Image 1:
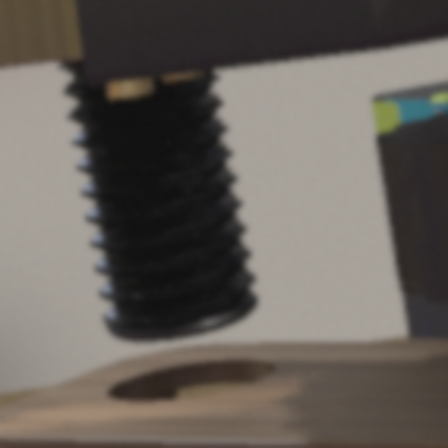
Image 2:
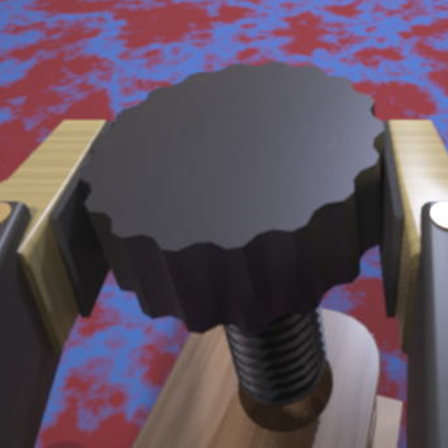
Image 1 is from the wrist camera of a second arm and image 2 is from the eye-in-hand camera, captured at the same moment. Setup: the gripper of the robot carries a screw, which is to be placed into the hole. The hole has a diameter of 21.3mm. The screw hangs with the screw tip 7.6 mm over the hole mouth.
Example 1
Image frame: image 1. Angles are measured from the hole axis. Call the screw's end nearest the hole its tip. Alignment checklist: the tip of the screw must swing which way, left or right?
left

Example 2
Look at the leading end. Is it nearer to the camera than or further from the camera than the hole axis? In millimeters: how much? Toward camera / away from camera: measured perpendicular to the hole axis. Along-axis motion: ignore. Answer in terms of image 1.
Nearer, 0.6 mm

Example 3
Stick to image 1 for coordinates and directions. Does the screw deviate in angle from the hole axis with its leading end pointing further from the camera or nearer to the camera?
Further

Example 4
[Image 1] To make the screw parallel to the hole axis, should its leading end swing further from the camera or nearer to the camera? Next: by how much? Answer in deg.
Nearer, 4.7°

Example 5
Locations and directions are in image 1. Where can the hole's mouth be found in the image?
[190, 379]

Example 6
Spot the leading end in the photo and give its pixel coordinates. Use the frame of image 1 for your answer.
[183, 319]

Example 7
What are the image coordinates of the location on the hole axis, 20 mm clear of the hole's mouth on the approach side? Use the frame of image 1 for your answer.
[167, 219]

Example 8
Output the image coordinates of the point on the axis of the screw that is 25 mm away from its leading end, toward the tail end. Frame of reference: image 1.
[147, 122]

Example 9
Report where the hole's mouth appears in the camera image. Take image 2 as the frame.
[285, 380]

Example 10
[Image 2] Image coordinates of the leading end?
[282, 361]

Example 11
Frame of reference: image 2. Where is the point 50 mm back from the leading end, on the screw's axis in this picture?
[245, 184]

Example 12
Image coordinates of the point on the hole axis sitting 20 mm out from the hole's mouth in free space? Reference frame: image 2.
[282, 322]

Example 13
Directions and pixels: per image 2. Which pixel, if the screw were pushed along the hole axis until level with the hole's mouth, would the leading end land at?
[283, 382]

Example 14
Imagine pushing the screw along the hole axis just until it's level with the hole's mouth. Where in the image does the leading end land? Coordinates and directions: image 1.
[192, 380]
